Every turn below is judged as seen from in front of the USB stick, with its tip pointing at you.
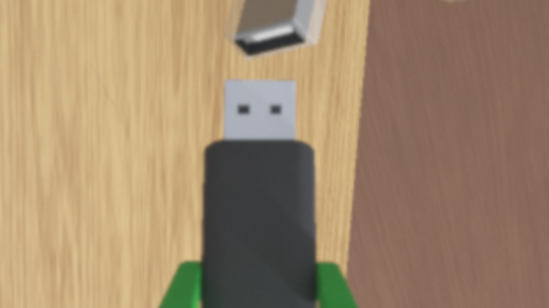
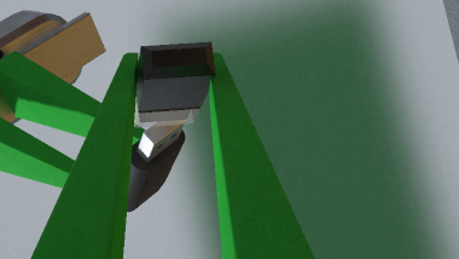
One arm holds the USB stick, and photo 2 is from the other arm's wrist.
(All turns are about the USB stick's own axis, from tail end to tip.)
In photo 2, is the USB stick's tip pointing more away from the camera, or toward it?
Toward

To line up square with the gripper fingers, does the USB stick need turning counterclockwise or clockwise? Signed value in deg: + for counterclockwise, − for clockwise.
0
